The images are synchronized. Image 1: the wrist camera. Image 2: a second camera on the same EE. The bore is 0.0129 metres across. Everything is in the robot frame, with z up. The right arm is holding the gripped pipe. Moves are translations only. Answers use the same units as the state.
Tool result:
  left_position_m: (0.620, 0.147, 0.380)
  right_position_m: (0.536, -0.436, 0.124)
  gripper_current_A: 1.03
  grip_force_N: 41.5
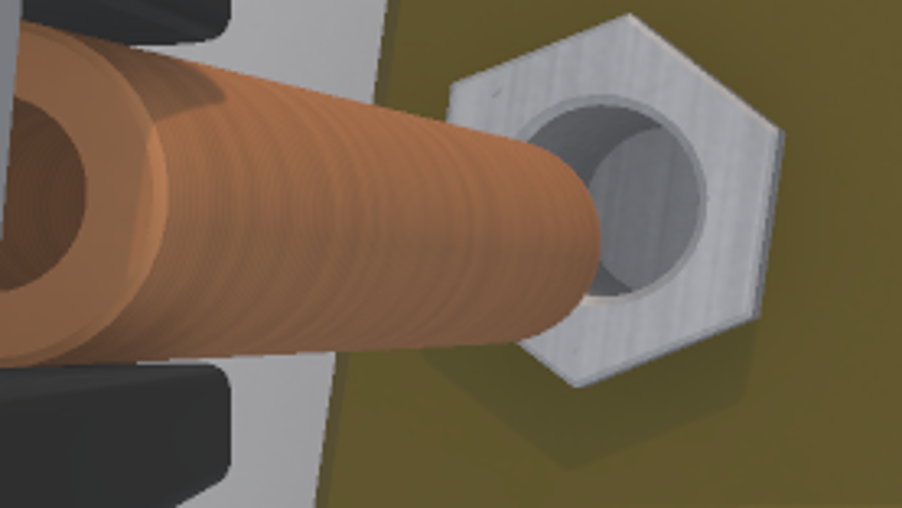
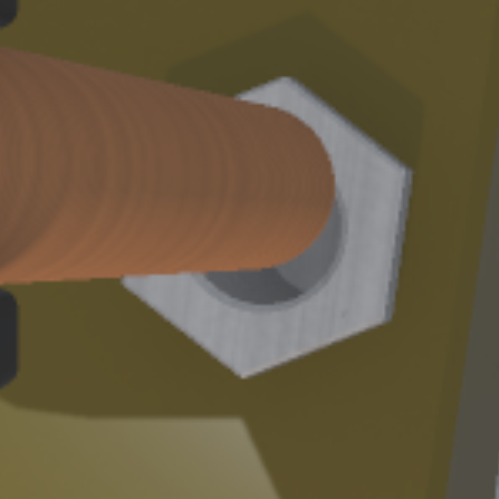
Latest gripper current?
1.03 A

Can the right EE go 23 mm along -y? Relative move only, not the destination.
(0.000, -0.023, 0.000)
